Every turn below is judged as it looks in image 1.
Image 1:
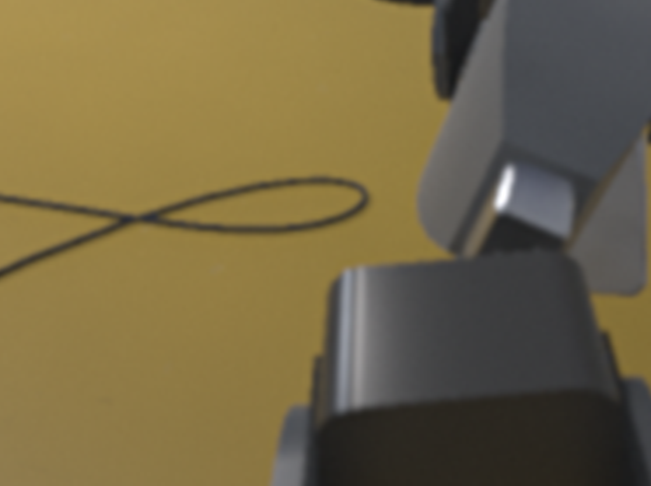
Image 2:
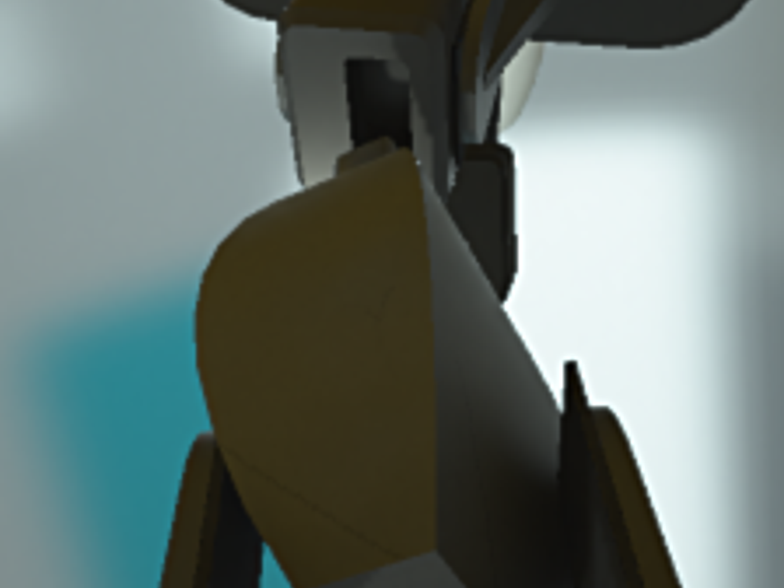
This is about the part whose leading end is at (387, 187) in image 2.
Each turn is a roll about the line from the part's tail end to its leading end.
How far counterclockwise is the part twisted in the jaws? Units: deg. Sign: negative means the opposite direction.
-23
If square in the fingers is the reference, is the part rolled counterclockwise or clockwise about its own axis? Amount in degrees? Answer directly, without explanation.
23° clockwise
